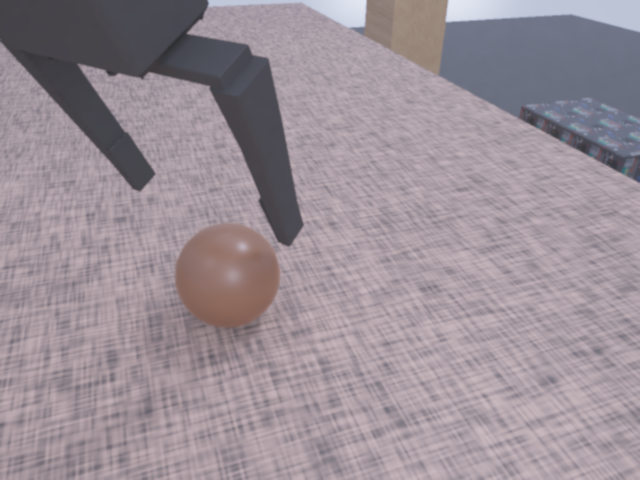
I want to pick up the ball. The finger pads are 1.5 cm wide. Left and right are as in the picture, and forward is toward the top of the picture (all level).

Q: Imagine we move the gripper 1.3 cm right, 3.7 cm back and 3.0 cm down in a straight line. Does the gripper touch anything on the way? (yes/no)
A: no
